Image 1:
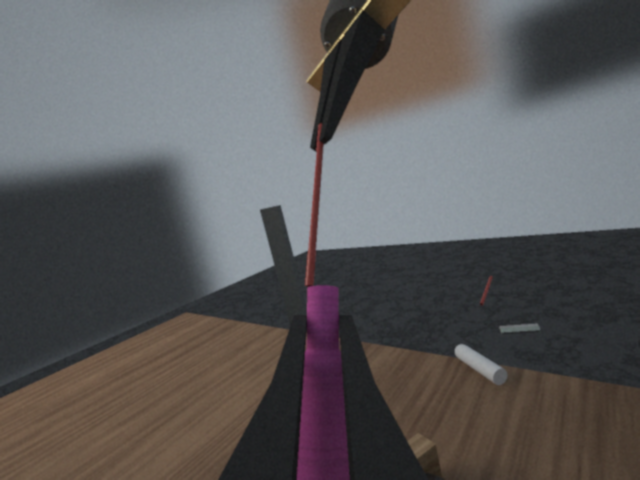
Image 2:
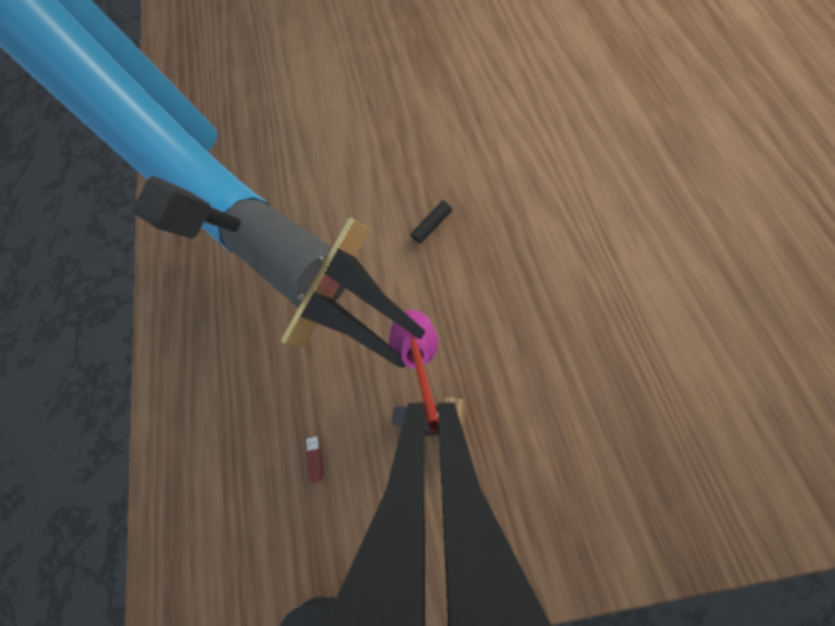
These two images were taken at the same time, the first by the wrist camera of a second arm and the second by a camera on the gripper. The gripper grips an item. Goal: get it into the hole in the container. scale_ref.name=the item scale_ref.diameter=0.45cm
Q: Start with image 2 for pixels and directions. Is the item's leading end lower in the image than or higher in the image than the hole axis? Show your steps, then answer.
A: Tip at (413, 341), hole at (415, 355)
Gap along the axis ≈ 0.4 mm
Pushed straight in, it lands at (413, 341)
Its miss has a component of 14.1 px toward the top of the picture
Scale that way ≈ 1.56 px/mm
Offset = 14.1 / 1.56 = 9.0 mm
=> Higher
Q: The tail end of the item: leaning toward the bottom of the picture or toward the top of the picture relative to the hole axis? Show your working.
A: Tip at (413, 341)
50 mm back along its center line: (420, 369)
If it were straight, that would be at (416, 360)
The difference has a component of 9.2 px toward the bottom of the picture
At about 1.92 px/mm, that's 9.2 / 1.92 = 4.8 mm
Its tail end leans asin(4.8 / 50) = 6° that way, so its tip points toward the top of the picture
=> Down
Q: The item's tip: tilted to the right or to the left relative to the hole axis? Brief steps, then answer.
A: Tip at (413, 341)
50 mm back along its center line: (420, 369)
If it were straight, that would be at (416, 360)
The difference has a component of 4.0 px to the right
At about 1.96 px/mm, that's 4.0 / 1.96 = 2.0 mm
Its tail end leans asin(2.0 / 50) = 2° that way, so its tip points to the left
=> Left
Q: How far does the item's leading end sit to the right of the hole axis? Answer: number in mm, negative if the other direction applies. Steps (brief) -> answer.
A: Tip at (413, 341), hole at (415, 355)
Gap along the axis ≈ 0.4 mm
Pushed straight in, it lands at (413, 341)
Its miss has a component of 1.8 px to the left
Scale that way ≈ 1.59 px/mm
Offset = 1.8 / 1.59 = 1.1 mm
=> -1.1
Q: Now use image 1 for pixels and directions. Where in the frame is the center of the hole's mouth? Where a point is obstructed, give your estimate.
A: (322, 288)
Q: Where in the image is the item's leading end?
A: (309, 285)
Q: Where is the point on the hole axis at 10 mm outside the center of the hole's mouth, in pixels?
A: (322, 270)
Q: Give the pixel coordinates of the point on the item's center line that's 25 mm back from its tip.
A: (312, 242)
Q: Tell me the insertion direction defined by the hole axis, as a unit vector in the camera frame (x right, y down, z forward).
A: [0.00, 0.95, -0.32]
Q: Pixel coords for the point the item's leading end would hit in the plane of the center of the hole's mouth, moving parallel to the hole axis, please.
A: (309, 286)
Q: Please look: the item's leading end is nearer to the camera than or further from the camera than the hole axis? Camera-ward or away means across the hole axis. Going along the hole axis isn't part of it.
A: Nearer
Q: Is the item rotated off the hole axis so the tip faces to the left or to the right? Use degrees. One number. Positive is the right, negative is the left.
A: -4
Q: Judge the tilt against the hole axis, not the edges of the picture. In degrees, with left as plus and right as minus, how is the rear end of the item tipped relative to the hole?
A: -4°
